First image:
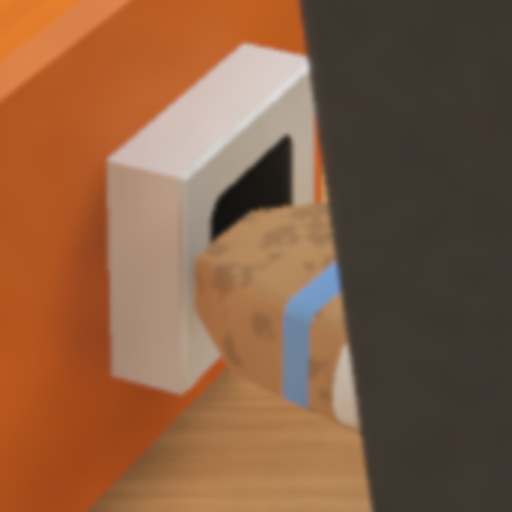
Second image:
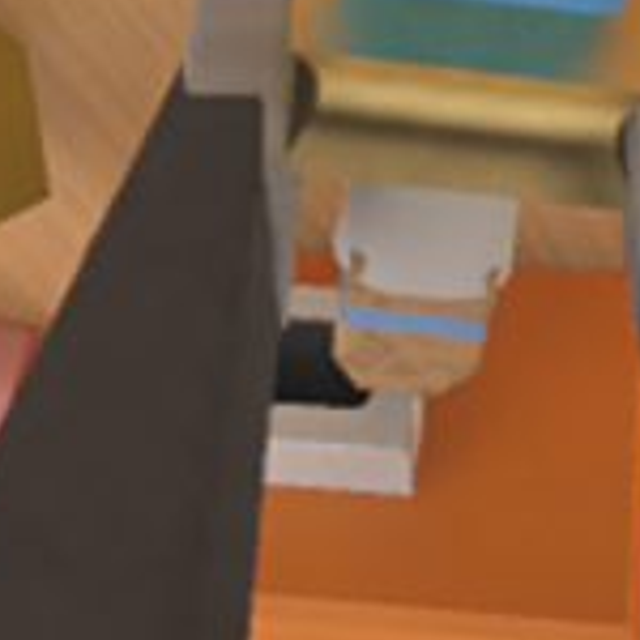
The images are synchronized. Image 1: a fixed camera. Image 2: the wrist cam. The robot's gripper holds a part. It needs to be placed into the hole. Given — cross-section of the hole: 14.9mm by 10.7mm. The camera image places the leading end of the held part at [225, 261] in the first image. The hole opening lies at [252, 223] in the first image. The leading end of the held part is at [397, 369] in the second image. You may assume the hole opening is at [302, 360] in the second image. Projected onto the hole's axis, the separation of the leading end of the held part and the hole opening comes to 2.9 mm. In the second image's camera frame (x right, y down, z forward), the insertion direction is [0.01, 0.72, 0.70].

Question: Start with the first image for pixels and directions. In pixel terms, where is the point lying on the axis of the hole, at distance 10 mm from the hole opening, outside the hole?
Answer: [354, 247]
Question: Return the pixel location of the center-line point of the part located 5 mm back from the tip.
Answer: [272, 283]
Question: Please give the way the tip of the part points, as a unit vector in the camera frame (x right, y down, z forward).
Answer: [-0.83, -0.30, 0.47]
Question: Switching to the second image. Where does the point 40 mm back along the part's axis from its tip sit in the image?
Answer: [459, 73]
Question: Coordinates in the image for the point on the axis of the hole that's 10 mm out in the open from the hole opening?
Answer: [295, 300]
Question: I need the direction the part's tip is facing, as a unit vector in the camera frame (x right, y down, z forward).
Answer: [-0.16, 0.75, 0.64]
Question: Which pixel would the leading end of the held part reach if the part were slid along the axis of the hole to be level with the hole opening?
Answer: [398, 386]
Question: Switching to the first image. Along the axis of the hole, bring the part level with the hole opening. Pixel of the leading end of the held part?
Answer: [195, 254]
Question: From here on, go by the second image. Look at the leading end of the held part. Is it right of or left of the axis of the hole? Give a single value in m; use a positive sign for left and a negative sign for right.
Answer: -0.010
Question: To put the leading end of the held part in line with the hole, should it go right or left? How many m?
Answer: left, 0.010 m
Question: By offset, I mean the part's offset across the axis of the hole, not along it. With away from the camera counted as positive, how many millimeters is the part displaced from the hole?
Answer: -5 mm
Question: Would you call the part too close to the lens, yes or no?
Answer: Yes
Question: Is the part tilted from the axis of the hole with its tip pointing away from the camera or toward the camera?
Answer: toward
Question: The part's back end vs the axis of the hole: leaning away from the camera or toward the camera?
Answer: away
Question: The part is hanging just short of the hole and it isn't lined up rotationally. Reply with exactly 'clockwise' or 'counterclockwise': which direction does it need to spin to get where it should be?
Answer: clockwise
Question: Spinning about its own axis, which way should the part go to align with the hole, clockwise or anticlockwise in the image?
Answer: It should go clockwise.
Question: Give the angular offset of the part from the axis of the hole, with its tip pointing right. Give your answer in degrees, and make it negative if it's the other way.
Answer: -10.2
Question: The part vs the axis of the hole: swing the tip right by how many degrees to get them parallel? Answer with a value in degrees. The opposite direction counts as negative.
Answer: 10.2
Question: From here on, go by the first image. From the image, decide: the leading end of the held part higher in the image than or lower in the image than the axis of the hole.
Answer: lower
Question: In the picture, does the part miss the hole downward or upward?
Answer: It misses downward in the picture.
